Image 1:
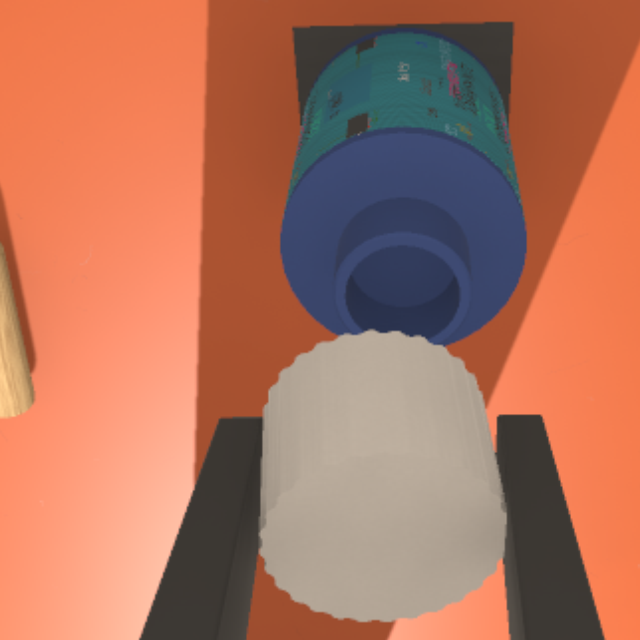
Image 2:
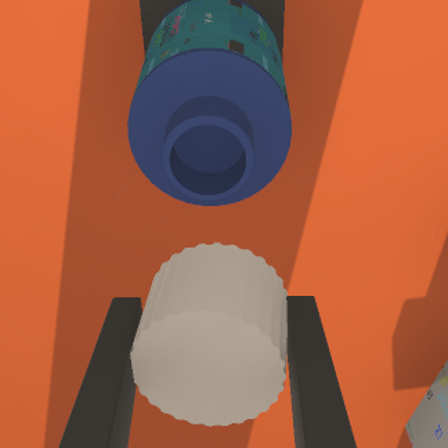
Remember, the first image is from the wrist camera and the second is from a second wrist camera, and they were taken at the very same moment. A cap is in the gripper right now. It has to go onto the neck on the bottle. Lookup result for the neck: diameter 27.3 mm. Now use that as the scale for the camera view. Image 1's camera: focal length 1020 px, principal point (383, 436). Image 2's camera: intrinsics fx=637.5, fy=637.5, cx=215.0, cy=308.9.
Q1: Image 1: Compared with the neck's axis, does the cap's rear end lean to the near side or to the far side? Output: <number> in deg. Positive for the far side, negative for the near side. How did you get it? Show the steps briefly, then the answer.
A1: Leading end at (374, 420)
20 mm back along its center line: (382, 518)
If it were straight, that would be at (370, 513)
The difference has a component of 4.5 px to the far side
At about 5.38 px/mm, that's 4.5 / 5.38 = 0.8 mm
Its rear end leans asin(0.8 / 20) = 2° that way, so its leading end points to the near side
So: 2
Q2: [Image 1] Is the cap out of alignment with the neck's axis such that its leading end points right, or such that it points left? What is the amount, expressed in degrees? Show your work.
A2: Leading end at (374, 420)
20 mm back along its center line: (382, 518)
If it were straight, that would be at (370, 513)
The difference has a component of 12.9 px right
At about 7.45 px/mm, that's 12.9 / 7.45 = 1.7 mm
Its rear end leans asin(1.7 / 20) = 5° that way, so its leading end points left
So: 5° left
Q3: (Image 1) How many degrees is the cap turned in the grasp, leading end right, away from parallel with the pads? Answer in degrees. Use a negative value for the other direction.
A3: -5
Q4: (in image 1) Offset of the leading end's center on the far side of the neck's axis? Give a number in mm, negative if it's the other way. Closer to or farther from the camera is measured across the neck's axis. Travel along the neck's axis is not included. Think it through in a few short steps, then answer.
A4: Image 1: leading end at (374, 420), neck at (402, 296)
Image 2: leading end at (218, 301), neck at (207, 161)
Let g be the gap along the axis, d the offset away from image 1's camera, and s the offset to the right in image 1
s ≈ -4.2 mm
In image 1 it looks 18.2 mm out along the axis: 0.53 g + 0.85 d + 0.02 s = 18.2
In image 2 it looks 32.5 mm out along the axis: 0.46 g - 0.89 d + 0.04 s = 32.5
Solving: g = 51.0 mm, d = -10.3 mm
So: -10.3
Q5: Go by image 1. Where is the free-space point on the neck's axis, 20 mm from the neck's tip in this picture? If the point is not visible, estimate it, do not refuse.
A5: (401, 356)
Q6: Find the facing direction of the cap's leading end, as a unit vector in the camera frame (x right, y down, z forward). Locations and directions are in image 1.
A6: [-0.07, -0.67, 0.74]
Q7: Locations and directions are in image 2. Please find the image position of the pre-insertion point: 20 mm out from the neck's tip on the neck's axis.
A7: (205, 196)
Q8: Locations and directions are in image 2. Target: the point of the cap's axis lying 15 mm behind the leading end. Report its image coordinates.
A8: (211, 342)
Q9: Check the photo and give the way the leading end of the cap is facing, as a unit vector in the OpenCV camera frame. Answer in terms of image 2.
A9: [0.11, -0.61, 0.79]
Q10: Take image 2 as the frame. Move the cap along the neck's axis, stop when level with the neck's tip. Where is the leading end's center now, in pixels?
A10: (221, 193)
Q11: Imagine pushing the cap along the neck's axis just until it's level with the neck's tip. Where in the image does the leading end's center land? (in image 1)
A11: (381, 248)
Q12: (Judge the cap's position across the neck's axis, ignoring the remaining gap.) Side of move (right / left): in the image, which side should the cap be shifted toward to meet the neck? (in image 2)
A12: Left
